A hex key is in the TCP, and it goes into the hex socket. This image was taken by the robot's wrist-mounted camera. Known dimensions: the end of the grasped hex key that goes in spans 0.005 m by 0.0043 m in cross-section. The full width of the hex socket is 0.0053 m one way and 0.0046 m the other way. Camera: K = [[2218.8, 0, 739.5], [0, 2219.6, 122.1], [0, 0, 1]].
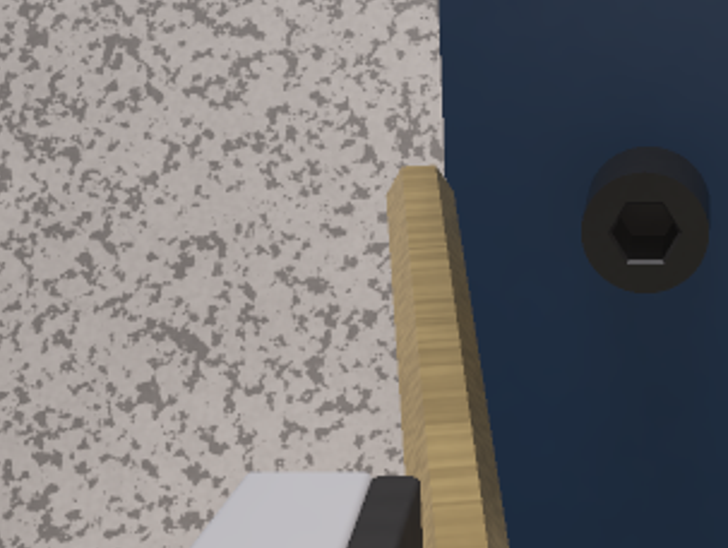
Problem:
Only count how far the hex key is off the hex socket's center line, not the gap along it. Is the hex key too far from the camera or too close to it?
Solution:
Too close to the camera, by 1.4 mm.
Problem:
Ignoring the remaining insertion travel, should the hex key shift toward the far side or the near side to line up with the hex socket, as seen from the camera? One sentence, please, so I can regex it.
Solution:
It should shift toward the far side.
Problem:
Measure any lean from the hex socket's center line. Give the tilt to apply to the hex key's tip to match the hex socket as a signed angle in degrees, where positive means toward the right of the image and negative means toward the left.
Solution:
+10°
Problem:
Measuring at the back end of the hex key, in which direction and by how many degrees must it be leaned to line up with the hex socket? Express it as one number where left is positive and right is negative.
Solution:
+10°
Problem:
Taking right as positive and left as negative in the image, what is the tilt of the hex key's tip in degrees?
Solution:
-10°
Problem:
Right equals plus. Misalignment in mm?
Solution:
-17.4 mm
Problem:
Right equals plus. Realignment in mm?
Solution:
17.4 mm
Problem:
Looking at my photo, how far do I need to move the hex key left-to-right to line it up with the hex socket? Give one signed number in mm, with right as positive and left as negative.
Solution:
+17.4 mm
